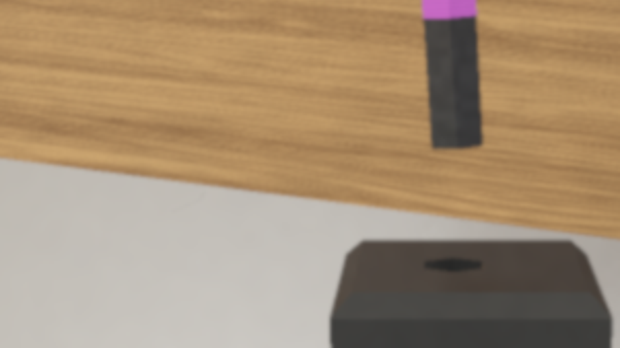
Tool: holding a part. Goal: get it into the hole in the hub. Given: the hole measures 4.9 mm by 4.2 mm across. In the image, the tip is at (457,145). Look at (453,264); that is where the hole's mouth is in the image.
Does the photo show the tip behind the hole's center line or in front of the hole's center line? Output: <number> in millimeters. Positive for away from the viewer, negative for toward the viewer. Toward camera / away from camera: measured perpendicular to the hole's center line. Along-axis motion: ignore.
0.0

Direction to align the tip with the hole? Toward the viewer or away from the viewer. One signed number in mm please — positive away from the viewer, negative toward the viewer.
0.0

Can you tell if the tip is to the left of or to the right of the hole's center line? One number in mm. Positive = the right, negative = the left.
0.3

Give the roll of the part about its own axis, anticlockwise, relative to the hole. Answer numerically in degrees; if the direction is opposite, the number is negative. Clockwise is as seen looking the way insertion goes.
-1
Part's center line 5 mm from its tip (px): (453,73)
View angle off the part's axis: 82°
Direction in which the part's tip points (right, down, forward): [0.06, 0.93, 0.36]
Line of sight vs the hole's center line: 78°
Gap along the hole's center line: 8.5 mm
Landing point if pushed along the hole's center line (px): (456,264)
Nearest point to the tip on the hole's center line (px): (453,145)
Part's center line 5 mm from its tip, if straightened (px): (457,73)
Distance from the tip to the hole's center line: 0.3 mm
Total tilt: 4°
